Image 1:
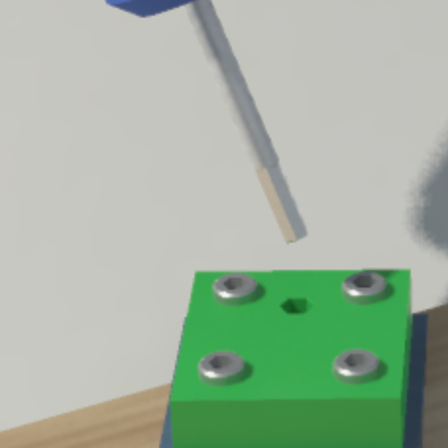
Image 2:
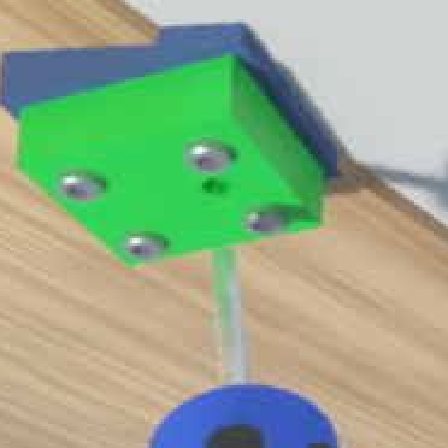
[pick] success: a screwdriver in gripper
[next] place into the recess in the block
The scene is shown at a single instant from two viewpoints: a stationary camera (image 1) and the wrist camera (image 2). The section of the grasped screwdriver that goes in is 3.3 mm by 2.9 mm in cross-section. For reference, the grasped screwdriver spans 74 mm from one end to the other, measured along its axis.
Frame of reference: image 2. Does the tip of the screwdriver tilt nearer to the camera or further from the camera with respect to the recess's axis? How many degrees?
27° further
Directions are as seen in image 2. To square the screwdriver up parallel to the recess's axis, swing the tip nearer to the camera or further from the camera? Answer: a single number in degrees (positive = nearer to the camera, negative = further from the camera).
27
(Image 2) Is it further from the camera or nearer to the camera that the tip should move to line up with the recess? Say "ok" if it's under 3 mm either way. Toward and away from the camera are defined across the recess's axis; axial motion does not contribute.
ok
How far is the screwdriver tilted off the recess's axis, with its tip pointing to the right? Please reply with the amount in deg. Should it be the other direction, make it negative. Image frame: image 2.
-5
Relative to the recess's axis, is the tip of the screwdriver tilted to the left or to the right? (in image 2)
Left
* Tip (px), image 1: (297, 238)
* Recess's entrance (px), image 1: (297, 305)
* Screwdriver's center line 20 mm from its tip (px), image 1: (234, 90)
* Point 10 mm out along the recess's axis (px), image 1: (293, 236)
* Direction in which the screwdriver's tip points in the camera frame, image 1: [0.36, 0.92, 0.15]
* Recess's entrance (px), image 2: (217, 187)
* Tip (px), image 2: (222, 255)
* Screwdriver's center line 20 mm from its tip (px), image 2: (233, 361)
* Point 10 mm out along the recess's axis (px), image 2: (214, 261)
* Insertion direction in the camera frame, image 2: [0.03, -0.96, 0.29]
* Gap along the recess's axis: 9.2 mm
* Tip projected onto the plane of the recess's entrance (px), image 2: (225, 187)
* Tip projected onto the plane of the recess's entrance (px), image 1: (300, 301)
